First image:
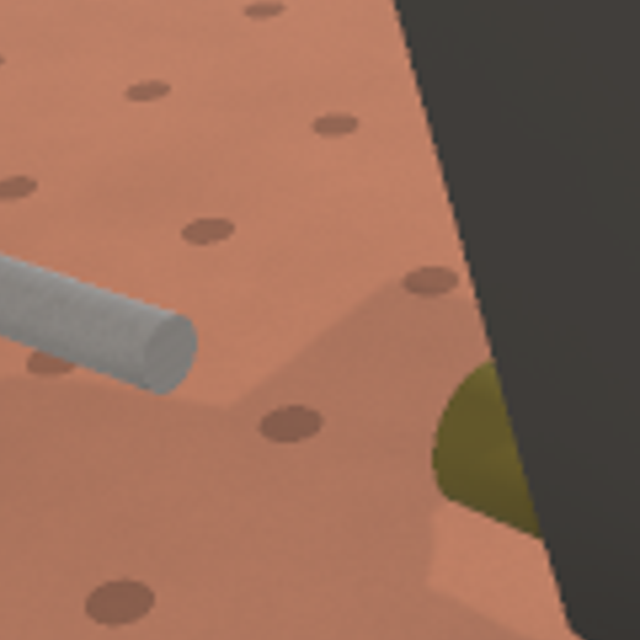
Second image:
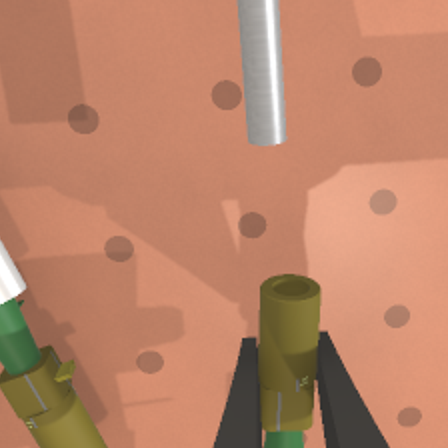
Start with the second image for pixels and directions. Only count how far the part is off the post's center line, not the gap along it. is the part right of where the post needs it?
yes
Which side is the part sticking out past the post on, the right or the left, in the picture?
right
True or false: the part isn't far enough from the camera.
True
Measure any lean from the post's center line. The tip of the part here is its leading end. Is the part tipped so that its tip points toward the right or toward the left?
Its tip points toward the right.
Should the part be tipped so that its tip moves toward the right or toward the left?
Its tip should move toward the left.
